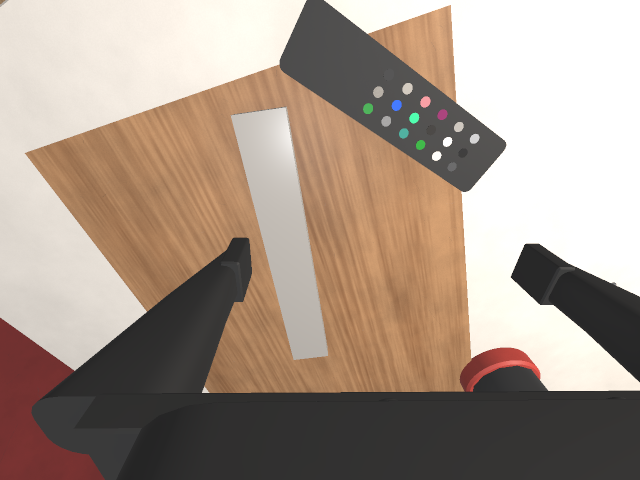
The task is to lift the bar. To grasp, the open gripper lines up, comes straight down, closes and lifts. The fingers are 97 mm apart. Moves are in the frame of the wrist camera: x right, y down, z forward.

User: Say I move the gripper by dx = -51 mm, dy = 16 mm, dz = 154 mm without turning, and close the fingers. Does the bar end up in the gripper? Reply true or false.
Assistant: false

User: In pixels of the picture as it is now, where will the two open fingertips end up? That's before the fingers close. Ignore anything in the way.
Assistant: (235, 264) and (343, 265)
